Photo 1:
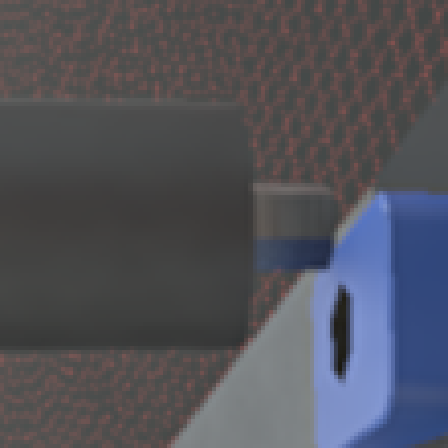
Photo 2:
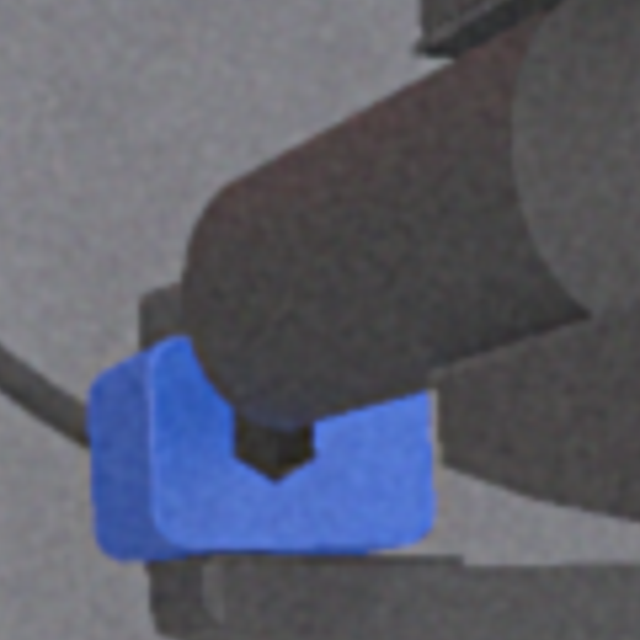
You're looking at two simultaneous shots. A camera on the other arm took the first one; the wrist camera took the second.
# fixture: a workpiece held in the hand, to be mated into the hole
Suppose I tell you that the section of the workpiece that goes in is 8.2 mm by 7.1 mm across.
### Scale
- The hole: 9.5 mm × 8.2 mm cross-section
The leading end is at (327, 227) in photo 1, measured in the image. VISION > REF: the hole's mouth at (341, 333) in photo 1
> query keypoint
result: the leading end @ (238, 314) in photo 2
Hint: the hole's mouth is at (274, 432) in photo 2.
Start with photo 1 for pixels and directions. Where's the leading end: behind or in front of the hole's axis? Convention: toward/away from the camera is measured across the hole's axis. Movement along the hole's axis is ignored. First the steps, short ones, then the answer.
Photo 1: leading end at (327, 227), hole at (341, 333)
Photo 2: leading end at (238, 314), hole at (274, 432)
Let g be the gap along the axis, d the offset away from photo 1's camera, and s the offset downward in photo 1
s ≈ -9.5 mm
In photo 1 it looks 1.5 mm out along the axis: 0.97 g + 0.23 d + 0.01 s = 1.5
In photo 2 it looks 0.2 mm out along the axis: 0.43 g - 0.76 d - 0.49 s = 0.2
Solving: g = 0.2 mm, d = 6.0 mm
Final answer: Behind
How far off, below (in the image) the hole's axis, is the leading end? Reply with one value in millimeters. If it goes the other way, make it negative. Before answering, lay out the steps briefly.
Leading end at (327, 227), hole at (341, 333)
Gap along the axis ≈ 0.2 mm
Pushed straight in, it lands at (330, 227)
Its miss has a component of 105.1 px toward the top of the picture
Scale that way ≈ 11.11 px/mm
Offset = 105.1 / 11.11 = 9.5 mm
Final answer: -9.5
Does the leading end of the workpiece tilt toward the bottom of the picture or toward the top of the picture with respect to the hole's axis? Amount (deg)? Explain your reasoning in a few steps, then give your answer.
Leading end at (327, 227)
20 mm back along its center line: (111, 226)
If it were straight, that would be at (111, 222)
The difference has a component of 4.4 px toward the bottom of the picture
At about 11.22 px/mm, that's 4.4 / 11.22 = 0.4 mm
Its back end leans asin(0.4 / 20) = 1° that way, so its leading end points toward the top of the picture
Final answer: Up, 1°
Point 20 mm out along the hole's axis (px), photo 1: (119, 329)
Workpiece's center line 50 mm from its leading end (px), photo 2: (523, 199)
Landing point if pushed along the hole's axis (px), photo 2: (237, 315)
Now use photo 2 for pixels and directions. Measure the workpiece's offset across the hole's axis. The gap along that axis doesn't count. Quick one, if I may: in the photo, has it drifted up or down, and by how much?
Up, 11.1 mm
